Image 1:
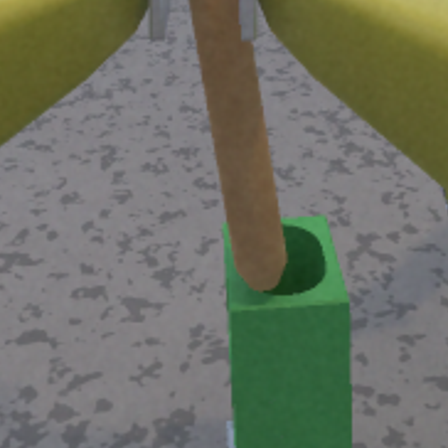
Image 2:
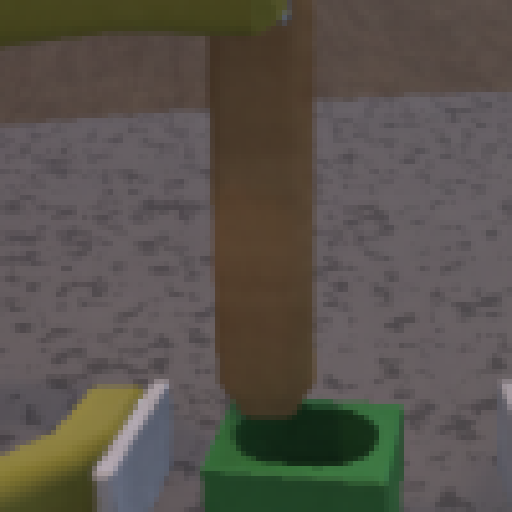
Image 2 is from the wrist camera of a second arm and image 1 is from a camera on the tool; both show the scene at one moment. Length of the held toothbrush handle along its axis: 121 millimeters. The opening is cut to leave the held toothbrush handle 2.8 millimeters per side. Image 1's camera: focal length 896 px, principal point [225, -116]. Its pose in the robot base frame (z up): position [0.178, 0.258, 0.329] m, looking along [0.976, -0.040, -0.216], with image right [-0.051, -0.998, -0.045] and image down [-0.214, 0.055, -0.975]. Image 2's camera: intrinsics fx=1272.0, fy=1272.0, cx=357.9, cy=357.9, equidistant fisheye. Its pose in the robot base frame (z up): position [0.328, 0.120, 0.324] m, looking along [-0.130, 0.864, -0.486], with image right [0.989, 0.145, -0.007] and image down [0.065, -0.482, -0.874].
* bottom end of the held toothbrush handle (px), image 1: [262, 275]
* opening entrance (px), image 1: [281, 257]
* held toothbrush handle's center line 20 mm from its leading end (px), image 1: [242, 156]
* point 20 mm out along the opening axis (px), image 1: [277, 141]
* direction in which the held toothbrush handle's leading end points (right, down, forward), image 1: [0.15, 0.96, 0.22]
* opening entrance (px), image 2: [305, 434]
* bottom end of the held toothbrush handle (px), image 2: [267, 408]
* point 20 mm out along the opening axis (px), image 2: [300, 285]
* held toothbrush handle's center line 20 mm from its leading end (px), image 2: [264, 254]
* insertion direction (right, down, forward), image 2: [0.01, 0.87, 0.49]
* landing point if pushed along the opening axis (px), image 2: [267, 416]
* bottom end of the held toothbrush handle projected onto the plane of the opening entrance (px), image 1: [262, 281]
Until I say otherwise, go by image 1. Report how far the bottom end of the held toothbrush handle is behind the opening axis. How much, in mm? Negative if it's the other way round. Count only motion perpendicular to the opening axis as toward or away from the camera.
-5.7
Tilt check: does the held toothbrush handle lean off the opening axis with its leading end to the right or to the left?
right
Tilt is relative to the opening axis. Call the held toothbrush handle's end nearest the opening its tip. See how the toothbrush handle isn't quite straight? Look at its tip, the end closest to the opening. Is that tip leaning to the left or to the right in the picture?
Right
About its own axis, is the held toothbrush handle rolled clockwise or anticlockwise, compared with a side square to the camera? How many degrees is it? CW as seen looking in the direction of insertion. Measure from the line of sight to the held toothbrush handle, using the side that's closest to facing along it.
2.1° anticlockwise
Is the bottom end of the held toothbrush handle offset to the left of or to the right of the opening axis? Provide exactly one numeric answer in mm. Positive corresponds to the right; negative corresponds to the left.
-3.0
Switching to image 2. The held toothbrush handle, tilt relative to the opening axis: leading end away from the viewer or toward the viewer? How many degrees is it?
6.2° toward
